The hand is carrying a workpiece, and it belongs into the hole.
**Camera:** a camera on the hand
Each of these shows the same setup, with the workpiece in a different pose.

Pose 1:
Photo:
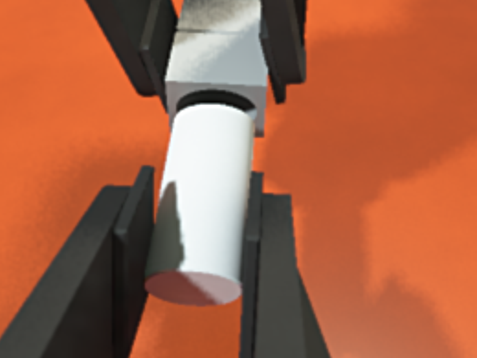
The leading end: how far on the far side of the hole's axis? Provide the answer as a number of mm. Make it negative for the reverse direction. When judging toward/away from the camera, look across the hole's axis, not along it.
0
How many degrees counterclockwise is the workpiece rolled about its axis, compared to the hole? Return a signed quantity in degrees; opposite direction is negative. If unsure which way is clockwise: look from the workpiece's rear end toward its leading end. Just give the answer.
0
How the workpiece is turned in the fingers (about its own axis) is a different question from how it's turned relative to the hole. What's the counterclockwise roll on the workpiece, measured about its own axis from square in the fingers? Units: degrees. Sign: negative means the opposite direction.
0
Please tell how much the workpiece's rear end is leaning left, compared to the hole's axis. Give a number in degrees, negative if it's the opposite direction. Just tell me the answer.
0
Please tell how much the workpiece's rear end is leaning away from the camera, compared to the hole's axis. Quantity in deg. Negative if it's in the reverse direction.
0
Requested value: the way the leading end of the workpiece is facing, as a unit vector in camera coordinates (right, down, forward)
[0.03, -0.65, 0.76]
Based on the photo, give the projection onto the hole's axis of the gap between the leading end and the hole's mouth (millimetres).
4

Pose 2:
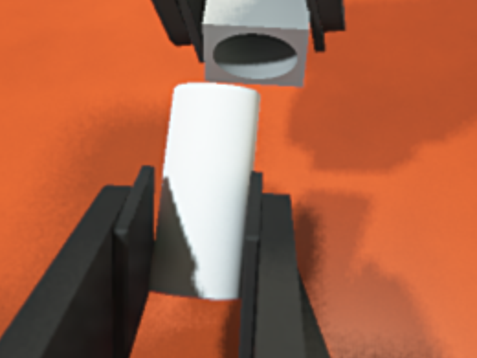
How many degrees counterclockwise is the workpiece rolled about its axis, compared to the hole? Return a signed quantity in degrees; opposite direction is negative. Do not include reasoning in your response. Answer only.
12
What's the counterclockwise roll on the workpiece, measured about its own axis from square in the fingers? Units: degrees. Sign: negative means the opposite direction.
12
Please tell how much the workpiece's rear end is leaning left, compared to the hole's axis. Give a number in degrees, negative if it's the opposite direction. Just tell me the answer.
0
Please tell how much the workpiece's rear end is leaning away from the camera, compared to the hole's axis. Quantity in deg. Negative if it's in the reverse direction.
31
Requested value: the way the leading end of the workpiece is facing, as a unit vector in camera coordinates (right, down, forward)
[0.08, -0.95, 0.30]
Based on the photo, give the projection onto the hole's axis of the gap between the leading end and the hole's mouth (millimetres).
10

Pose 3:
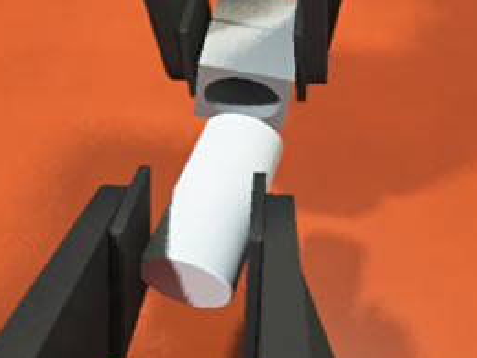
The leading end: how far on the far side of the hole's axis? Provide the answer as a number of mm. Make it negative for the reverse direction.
0
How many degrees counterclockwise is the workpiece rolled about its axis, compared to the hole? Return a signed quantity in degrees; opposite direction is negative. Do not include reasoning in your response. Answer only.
1
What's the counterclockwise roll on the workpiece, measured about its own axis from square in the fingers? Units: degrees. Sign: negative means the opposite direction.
-6
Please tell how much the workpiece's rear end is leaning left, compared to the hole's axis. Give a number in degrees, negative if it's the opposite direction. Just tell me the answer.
9
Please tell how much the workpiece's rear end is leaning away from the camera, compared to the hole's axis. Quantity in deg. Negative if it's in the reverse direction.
-3
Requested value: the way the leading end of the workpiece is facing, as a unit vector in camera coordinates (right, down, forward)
[0.23, -0.54, 0.81]
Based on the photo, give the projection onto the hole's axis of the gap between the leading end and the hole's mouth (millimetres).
11

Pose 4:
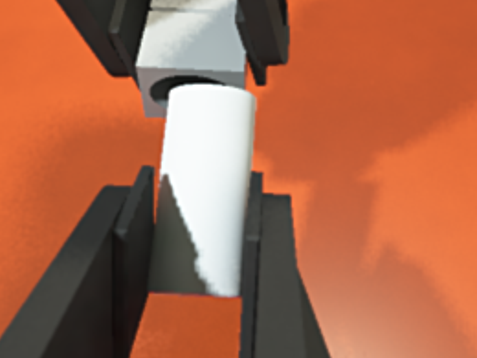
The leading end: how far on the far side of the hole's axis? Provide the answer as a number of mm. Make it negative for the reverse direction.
-4
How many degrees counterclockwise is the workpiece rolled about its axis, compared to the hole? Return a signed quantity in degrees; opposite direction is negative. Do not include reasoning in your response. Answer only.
0
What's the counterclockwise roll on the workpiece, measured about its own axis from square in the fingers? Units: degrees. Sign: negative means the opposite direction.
0
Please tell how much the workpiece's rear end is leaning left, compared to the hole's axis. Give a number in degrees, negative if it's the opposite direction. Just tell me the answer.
-2
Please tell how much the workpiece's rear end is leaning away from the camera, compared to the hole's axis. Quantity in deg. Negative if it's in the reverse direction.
20
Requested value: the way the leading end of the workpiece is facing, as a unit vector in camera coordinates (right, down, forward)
[0.05, -0.91, 0.40]
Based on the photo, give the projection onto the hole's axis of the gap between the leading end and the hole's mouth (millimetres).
3

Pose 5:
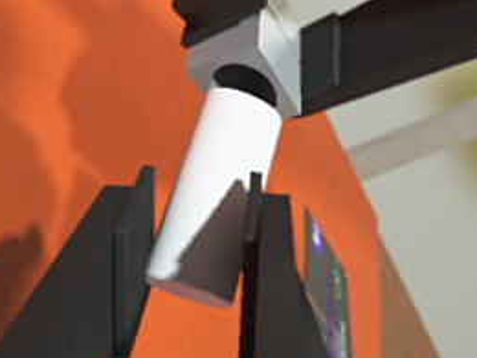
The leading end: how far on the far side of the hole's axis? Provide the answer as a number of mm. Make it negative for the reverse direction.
0
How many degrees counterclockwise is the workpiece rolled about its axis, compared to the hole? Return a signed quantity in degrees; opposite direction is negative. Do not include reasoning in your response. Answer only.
33
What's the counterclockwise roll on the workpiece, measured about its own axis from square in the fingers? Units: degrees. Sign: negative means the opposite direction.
-28
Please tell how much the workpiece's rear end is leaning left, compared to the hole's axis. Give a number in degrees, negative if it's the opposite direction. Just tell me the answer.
11
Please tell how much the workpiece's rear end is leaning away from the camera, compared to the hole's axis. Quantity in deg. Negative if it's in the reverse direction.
17
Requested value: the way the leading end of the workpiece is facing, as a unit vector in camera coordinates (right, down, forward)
[0.24, -0.81, 0.54]
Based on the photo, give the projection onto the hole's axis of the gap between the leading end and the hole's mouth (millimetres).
4

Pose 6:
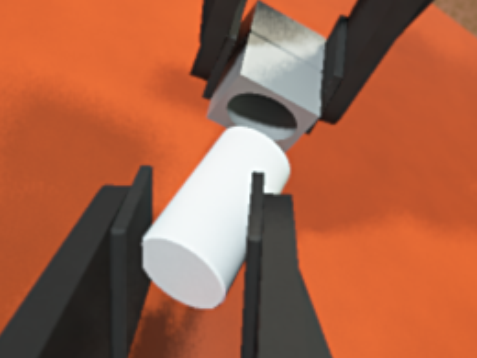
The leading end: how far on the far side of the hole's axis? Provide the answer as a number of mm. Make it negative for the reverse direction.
0
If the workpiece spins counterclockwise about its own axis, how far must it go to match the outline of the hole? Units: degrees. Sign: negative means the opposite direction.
-2
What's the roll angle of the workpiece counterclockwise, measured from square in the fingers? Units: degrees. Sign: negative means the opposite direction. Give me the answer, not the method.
-30
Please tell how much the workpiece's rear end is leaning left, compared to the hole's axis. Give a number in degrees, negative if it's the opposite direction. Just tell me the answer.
14
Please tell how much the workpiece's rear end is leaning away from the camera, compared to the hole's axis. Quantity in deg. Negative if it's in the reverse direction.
-11
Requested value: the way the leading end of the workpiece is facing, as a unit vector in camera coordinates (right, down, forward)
[0.31, -0.36, 0.88]
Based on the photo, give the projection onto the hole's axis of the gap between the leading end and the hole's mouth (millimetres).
13

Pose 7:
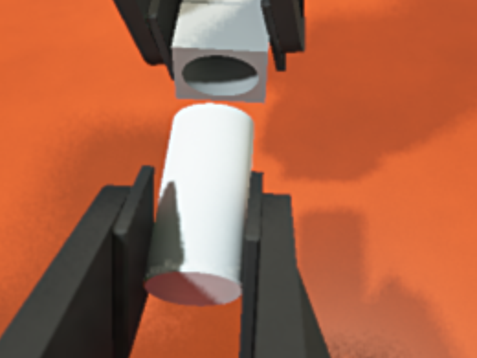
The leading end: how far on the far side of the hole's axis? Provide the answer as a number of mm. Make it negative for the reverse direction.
0
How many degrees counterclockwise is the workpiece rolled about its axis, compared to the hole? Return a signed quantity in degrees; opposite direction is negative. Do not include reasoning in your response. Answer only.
0
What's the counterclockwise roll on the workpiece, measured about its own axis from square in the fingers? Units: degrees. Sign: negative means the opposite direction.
0
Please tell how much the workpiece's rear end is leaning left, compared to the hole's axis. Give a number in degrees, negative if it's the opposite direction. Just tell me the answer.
0
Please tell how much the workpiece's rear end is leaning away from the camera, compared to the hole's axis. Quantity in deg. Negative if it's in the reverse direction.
0
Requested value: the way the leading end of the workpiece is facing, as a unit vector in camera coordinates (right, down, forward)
[0.02, -0.65, 0.76]
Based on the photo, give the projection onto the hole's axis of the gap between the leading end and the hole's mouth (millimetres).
14
